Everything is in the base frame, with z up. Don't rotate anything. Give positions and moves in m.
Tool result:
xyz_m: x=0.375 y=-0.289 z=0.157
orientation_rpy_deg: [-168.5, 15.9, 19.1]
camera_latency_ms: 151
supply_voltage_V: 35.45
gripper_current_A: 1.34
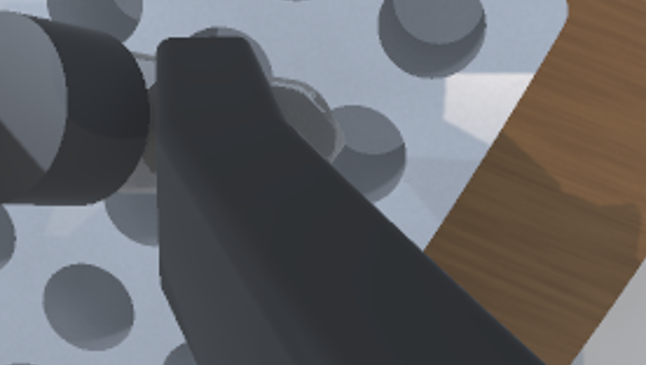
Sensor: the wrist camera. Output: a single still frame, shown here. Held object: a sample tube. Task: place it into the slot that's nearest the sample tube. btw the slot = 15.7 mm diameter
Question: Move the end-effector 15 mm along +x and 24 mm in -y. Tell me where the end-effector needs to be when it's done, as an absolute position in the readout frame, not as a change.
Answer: x=0.390 y=-0.313 z=0.157
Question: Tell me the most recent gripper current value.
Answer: 1.34 A
